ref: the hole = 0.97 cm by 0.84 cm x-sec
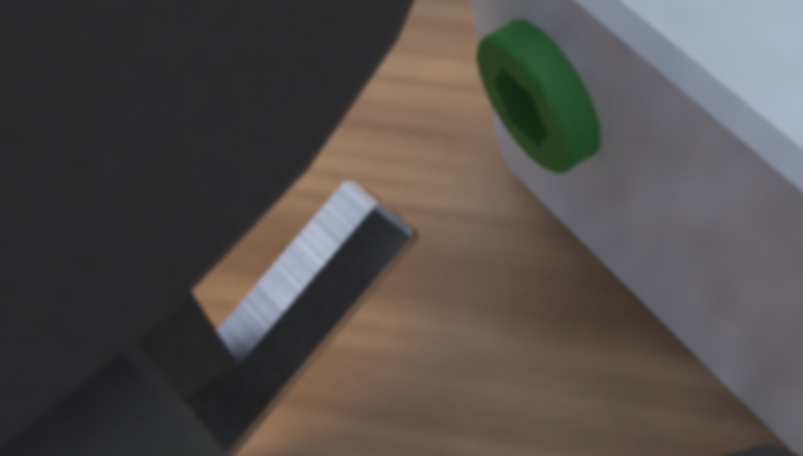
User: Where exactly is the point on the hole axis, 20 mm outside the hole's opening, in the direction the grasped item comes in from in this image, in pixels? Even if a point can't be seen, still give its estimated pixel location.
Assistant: [356, 208]
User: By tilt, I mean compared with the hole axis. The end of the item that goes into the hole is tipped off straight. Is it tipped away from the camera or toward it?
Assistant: toward
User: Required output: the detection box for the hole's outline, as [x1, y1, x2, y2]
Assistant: [494, 69, 547, 146]
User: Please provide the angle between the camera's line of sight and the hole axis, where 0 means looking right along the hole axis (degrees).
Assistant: 70.5°
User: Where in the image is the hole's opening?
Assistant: [520, 108]
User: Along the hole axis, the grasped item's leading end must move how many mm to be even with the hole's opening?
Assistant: 18.3 mm
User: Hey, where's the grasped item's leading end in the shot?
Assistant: [386, 206]
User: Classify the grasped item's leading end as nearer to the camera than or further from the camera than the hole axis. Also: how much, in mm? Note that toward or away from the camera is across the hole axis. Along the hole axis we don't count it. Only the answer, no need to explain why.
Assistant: nearer, 4.6 mm
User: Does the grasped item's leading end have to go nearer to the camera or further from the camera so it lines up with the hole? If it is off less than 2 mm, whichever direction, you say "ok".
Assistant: further
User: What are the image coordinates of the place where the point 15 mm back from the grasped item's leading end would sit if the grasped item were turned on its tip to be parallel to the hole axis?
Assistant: [244, 293]
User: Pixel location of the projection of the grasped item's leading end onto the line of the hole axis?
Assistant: [371, 199]
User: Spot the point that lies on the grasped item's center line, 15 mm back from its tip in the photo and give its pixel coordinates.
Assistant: [282, 328]
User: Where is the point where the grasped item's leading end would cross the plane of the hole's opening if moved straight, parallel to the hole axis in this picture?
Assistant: [540, 111]
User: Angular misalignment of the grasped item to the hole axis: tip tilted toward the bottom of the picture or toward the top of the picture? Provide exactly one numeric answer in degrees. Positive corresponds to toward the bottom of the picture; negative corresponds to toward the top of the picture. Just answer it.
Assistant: -18.0
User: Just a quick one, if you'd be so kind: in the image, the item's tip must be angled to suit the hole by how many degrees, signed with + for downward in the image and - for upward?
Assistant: +18.0°
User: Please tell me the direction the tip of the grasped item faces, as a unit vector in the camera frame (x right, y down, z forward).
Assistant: [0.64, -0.77, 0.07]
